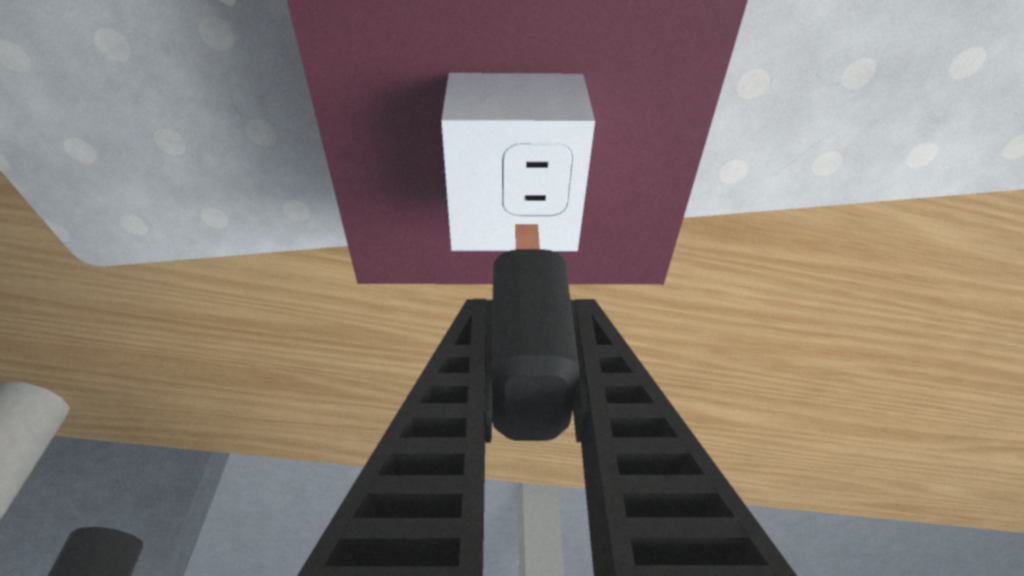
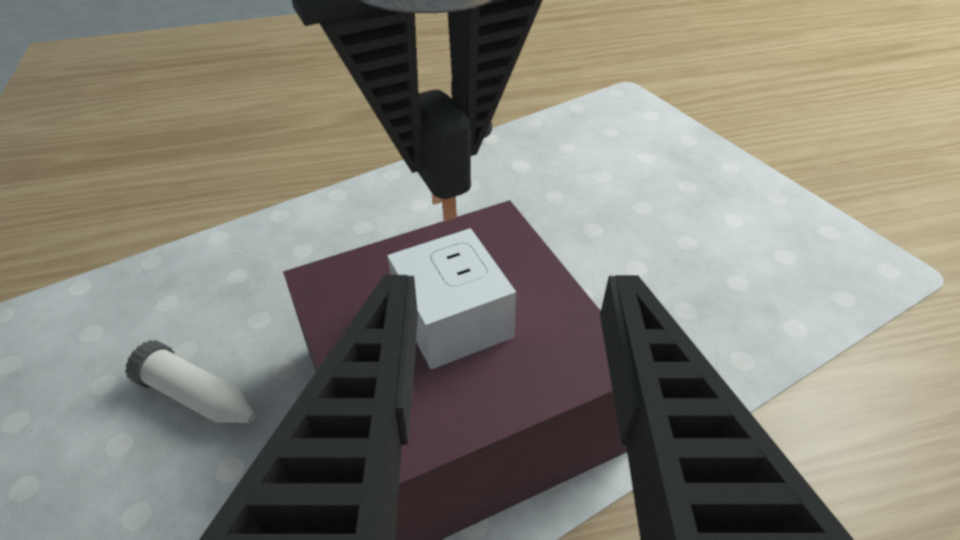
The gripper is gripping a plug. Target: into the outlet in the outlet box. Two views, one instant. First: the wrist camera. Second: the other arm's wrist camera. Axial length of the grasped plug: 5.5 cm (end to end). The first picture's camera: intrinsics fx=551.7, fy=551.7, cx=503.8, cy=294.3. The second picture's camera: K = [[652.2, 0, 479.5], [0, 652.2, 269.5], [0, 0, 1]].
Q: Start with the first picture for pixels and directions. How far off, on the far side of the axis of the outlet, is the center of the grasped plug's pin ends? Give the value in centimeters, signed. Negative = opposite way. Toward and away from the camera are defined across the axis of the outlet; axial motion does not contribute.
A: -0.3

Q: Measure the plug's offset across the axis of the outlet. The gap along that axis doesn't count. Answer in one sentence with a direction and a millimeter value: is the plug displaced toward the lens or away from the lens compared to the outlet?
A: It is displaced 3 mm toward the lens.
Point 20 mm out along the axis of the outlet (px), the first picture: (539, 218)
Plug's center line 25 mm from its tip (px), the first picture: (528, 308)
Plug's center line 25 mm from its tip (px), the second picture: (441, 166)

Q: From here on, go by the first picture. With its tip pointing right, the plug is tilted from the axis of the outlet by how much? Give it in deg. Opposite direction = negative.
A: 0

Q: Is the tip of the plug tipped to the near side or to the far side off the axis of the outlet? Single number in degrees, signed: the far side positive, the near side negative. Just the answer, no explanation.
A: -1
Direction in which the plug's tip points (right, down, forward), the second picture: [0.01, 0.70, 0.72]
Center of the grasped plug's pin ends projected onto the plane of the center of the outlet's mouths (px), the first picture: (522, 176)
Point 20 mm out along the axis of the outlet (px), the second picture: (456, 233)
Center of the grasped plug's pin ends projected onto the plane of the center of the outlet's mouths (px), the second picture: (448, 264)
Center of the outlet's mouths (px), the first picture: (536, 181)
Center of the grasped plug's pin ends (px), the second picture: (444, 210)
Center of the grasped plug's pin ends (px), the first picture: (525, 242)
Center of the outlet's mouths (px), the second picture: (458, 263)
